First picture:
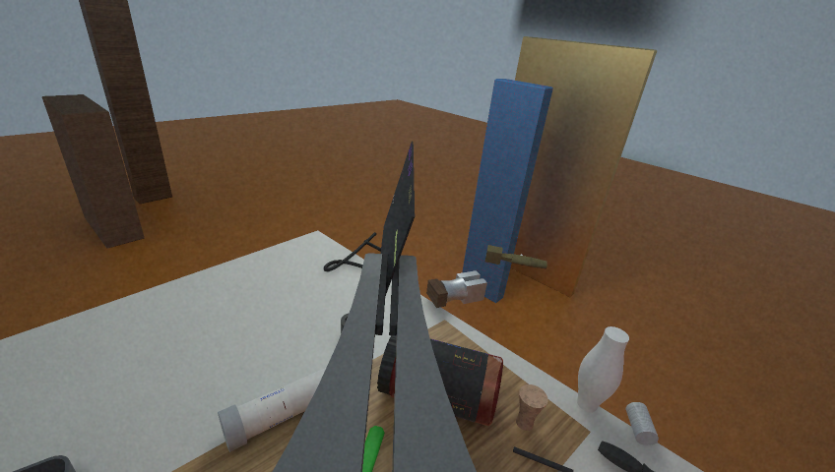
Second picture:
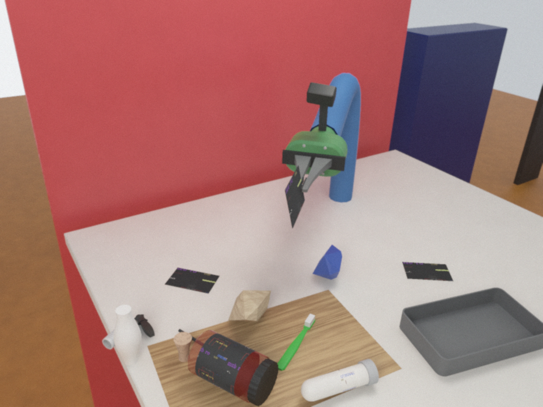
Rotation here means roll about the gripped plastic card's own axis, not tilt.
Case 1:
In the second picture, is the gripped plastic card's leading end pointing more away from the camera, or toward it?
toward
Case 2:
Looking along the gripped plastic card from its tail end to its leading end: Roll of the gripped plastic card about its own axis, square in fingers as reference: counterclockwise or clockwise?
clockwise
